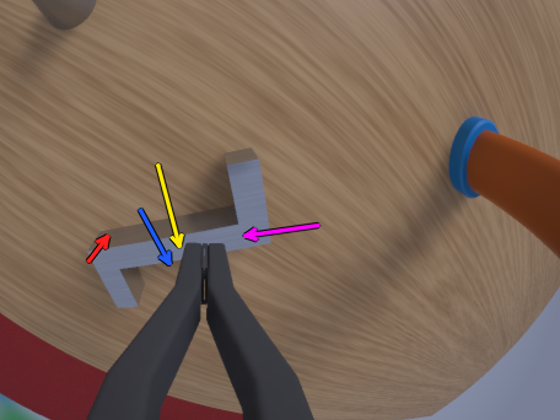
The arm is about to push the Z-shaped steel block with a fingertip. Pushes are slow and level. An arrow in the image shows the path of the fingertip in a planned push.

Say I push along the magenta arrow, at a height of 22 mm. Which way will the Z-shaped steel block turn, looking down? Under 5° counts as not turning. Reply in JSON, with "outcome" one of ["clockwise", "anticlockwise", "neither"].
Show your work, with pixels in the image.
The push goes from (318, 225) to (245, 235).
In the image, it goes mostly left.
The center of mass is at (176, 237). Projected to the push's height, it's at (175, 241).
The push's line passes through the center of mass.
Pushing left, through the center of mass, slides it with almost no turn.
Answer: {"outcome": "neither"}
